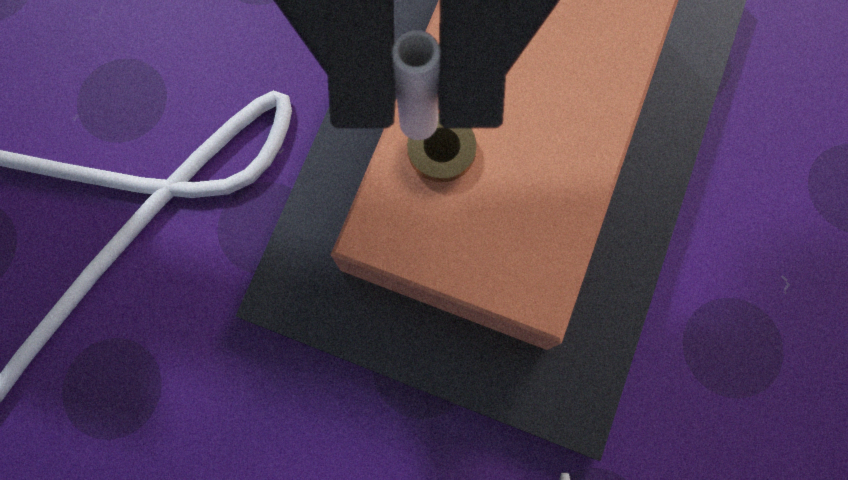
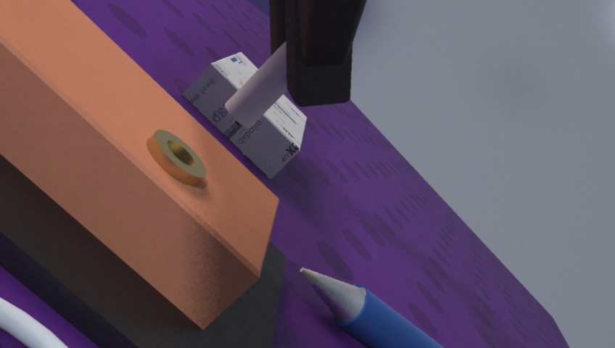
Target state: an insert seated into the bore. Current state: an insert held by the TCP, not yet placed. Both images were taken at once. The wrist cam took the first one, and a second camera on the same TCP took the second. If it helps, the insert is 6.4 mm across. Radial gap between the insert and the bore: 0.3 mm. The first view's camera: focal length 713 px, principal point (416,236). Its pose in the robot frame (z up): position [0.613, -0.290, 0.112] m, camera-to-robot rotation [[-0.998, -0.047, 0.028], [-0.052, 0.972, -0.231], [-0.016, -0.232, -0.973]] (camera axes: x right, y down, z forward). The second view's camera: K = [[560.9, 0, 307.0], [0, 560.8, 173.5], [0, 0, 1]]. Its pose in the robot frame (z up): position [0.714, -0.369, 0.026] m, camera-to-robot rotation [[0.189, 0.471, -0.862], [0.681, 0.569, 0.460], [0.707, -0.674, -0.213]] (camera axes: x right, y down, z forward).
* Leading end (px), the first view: (418,122)
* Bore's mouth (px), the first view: (441,144)
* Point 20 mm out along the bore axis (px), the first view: (444,99)
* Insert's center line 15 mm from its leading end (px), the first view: (417,82)
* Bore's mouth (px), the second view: (181,153)
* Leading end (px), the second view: (237,116)
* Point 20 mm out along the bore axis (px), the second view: (251,80)
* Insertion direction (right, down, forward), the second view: [-0.71, 0.67, 0.21]
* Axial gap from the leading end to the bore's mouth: 14.1 mm
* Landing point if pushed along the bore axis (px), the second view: (187,167)
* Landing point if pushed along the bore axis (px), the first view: (419,151)

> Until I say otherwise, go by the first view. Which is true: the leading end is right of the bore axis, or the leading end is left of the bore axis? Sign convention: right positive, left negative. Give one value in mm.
-4.1

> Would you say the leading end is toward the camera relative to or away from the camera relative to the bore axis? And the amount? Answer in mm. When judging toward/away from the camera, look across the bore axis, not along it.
1.4 mm toward

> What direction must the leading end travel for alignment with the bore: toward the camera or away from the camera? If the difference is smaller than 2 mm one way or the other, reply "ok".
ok

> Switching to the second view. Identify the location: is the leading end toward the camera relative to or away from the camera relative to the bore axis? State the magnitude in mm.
3.4 mm toward

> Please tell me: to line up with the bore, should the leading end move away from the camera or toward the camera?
Away

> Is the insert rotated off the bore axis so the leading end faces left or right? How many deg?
0°
